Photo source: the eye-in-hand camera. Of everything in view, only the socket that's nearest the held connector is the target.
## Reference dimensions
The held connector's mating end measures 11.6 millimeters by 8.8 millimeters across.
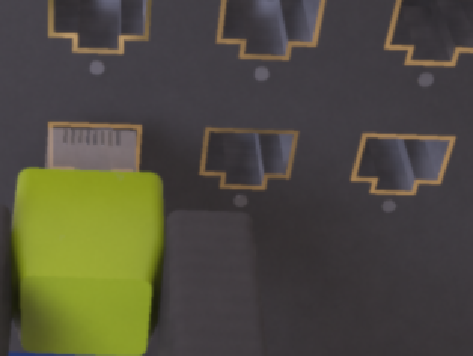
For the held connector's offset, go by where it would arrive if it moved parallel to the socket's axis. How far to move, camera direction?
6.7 mm away from the camera.
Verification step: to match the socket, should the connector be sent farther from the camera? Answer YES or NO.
YES
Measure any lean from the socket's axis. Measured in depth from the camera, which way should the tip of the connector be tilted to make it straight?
Toward the camera
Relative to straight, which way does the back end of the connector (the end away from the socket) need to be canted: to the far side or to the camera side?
Far side
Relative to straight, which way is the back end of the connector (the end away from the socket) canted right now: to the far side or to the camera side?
Camera side
